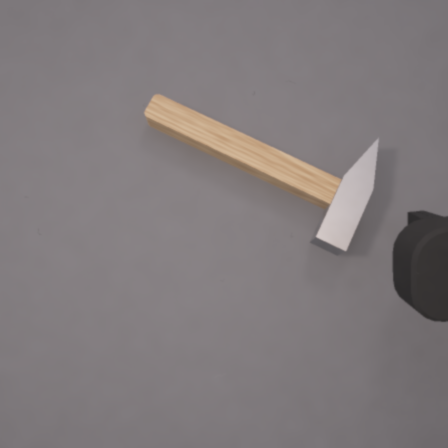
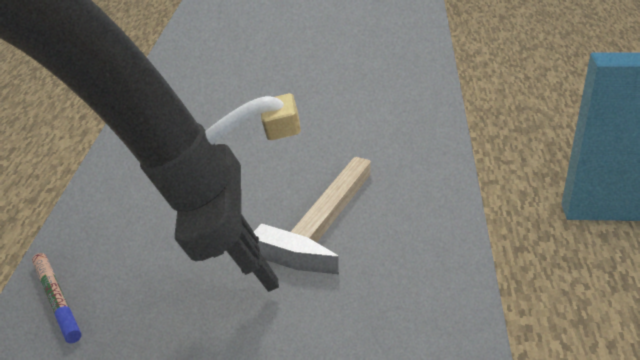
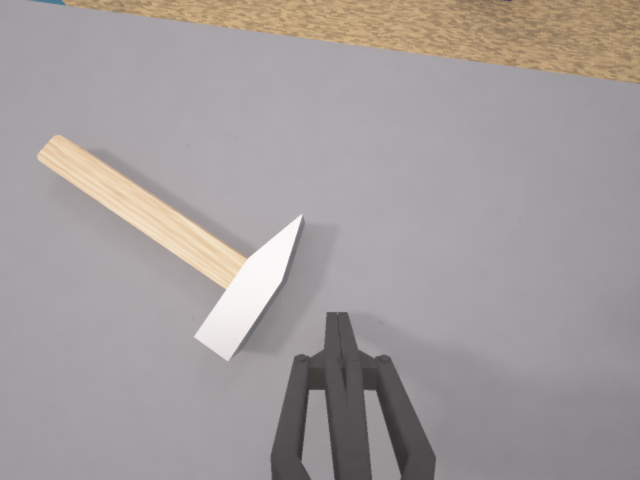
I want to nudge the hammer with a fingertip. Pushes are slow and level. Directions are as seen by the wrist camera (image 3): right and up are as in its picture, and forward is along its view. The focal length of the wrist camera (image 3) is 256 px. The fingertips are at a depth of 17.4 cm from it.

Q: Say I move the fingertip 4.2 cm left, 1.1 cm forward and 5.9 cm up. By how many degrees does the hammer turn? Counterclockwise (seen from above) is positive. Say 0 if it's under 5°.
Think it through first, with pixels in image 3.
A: The push goes from (337, 320) to (277, 233).
In image 3, it goes mostly up.
The center of mass is at (243, 282).
The push's line passes right of the center of mass.
Pushing up, right of the center of mass, turns it counterclockwise.
Answer: 22
